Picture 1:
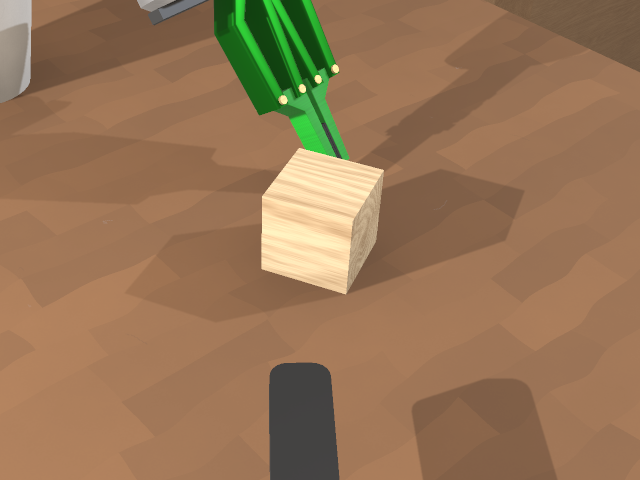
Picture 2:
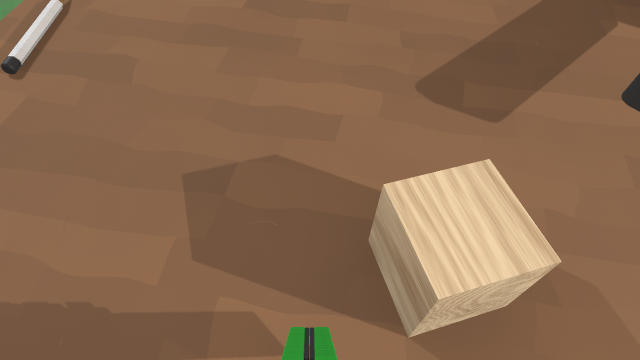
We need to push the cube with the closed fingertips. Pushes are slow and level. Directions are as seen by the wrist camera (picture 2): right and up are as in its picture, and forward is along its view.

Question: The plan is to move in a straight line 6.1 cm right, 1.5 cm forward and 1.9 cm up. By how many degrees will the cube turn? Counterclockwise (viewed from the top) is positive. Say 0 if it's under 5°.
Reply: 39
